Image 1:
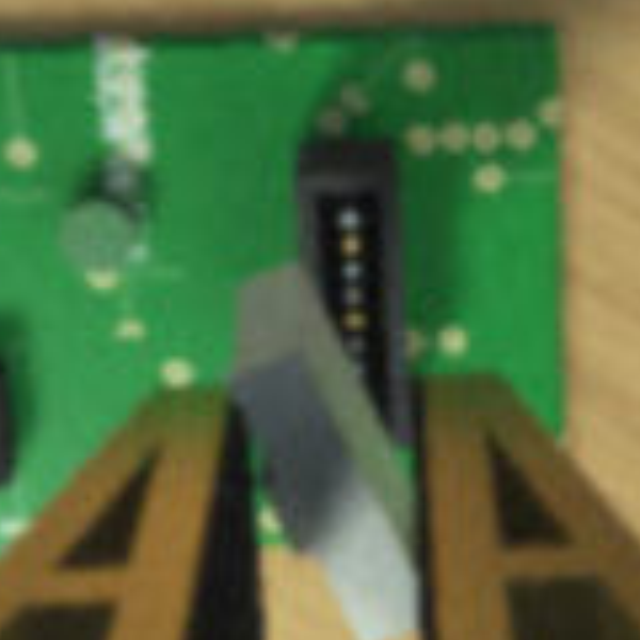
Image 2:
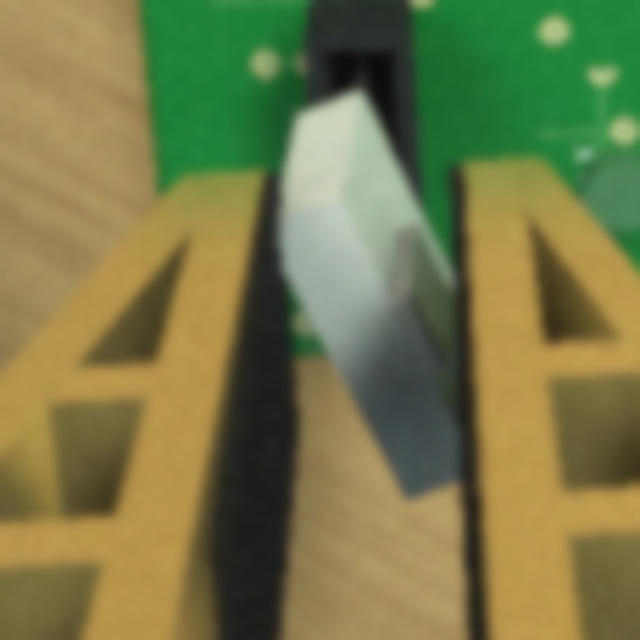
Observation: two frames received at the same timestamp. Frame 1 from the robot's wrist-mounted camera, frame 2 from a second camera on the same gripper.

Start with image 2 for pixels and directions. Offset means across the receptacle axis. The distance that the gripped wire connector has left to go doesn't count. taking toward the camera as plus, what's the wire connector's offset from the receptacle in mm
+1 mm

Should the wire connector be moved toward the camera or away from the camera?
away from the camera

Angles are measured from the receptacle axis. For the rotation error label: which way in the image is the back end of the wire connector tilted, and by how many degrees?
Left, 2°

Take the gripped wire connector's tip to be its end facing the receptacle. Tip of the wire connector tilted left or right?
Right

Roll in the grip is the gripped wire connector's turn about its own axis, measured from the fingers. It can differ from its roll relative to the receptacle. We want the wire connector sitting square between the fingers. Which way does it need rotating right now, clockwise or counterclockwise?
It needs rotating clockwise, by 21°.

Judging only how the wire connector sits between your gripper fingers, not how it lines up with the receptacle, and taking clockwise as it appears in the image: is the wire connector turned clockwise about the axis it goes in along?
No

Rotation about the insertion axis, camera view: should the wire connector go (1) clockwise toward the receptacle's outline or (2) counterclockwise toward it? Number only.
1

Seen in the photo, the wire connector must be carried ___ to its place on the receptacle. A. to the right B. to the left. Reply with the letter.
B
